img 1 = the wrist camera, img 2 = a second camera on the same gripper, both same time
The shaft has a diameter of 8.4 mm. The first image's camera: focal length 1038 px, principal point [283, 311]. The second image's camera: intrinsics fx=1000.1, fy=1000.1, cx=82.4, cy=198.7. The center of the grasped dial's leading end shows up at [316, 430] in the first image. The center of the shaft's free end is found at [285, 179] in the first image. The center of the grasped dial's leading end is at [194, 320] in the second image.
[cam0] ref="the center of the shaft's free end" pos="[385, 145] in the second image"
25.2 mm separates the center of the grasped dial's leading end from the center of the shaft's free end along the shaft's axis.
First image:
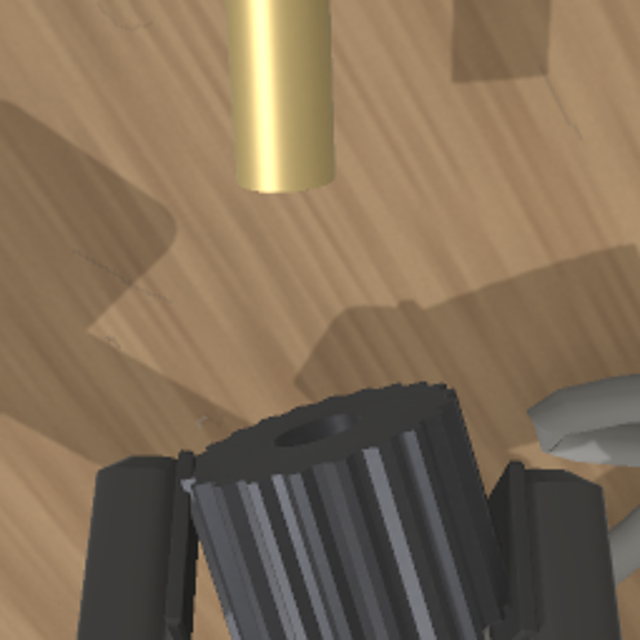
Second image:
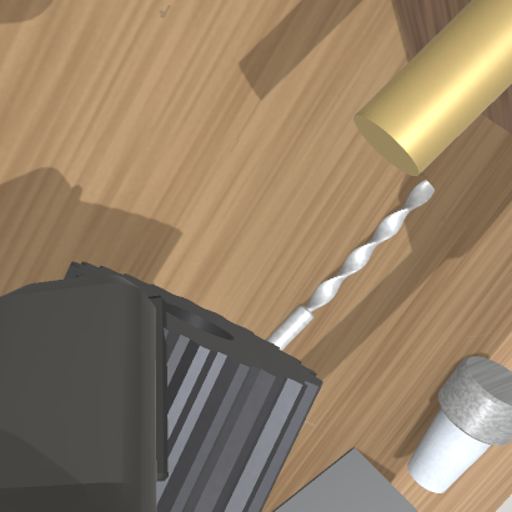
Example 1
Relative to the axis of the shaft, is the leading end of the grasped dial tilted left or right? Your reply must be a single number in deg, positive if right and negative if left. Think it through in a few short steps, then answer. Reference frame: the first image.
Leading end at [316, 430]
10 mm back along its center line: [346, 527]
If it were straight, that would be at [319, 519]
The difference has a component of 25.7 px right
At about 10.24 px/mm, that's 25.7 / 10.24 = 2.5 mm
Its tail end leans asin(2.5 / 10) = 14° that way, so its leading end points left
Answer: -14
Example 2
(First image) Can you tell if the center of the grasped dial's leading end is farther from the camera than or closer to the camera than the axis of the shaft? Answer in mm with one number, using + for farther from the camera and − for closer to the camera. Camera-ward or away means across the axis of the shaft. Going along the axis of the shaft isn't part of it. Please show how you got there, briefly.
The first image: leading end at [316, 430], shaft at [285, 179]
The second image: leading end at [194, 320], shaft at [385, 145]
Let g be the gap along the axis, d the offset away from the first image's camera, and s the offset to the right in the first image
s ≈ 1.7 mm
In the first image it looks 23.9 mm out along the axis: 0.97 g - 0.25 d = 23.9
In the second image it looks -0.9 mm across the axis (down is positive): -0.91 d + 0.42 s = -0.9
Solving: g = 25.1 mm, d = 1.8 mm
Answer: 1.8
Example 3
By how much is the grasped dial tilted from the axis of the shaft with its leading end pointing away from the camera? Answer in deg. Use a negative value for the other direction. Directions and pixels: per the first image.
16
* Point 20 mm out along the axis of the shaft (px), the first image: [295, 390]
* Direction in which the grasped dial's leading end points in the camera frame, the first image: [-0.29, -0.95, -0.10]
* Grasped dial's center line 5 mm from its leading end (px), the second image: [173, 365]
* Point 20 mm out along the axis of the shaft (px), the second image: [238, 290]
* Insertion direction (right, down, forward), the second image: [0.71, -0.70, -0.01]
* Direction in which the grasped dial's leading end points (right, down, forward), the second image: [0.41, -0.91, -0.07]
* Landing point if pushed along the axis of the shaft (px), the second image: [374, 143]
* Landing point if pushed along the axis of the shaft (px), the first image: [305, 172]
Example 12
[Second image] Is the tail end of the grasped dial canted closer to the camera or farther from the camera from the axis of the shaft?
Farther
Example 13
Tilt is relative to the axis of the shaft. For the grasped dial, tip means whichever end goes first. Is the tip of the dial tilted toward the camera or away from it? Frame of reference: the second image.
toward
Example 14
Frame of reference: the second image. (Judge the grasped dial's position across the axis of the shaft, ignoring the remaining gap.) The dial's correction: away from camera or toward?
Toward the camera.
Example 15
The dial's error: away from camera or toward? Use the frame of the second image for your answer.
Away from the camera.
